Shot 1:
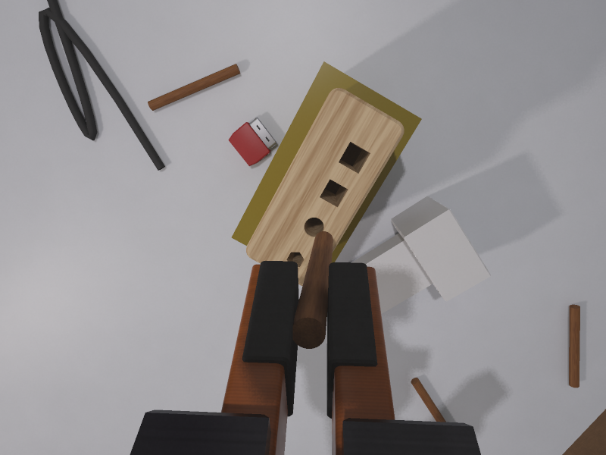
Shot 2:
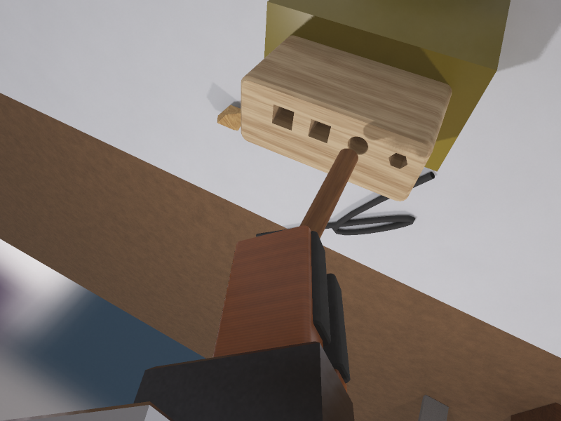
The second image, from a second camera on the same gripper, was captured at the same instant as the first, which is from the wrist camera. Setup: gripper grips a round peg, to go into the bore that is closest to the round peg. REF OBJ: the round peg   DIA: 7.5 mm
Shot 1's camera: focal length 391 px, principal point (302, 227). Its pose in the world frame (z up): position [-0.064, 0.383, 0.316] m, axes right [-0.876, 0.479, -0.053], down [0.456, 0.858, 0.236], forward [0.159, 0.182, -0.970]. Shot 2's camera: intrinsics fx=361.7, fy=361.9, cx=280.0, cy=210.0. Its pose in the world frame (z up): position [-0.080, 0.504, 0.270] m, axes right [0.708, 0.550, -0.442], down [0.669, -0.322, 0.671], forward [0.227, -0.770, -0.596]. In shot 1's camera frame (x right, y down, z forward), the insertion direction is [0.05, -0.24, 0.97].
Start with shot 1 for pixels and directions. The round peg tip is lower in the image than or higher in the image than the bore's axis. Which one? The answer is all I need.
Lower

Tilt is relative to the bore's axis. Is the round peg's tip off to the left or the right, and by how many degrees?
The right, 3°

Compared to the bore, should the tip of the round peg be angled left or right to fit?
Left.

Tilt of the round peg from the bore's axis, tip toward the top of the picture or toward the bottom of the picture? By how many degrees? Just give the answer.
0 degrees
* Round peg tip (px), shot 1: (323, 240)
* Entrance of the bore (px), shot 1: (314, 227)
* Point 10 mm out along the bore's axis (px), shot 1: (313, 232)
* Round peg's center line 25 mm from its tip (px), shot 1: (320, 260)
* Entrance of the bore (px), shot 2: (357, 145)
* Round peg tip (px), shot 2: (348, 156)
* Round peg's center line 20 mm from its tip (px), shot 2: (330, 192)
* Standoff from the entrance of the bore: 13.7 mm
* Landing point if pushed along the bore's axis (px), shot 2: (359, 136)
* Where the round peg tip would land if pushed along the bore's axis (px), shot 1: (323, 231)
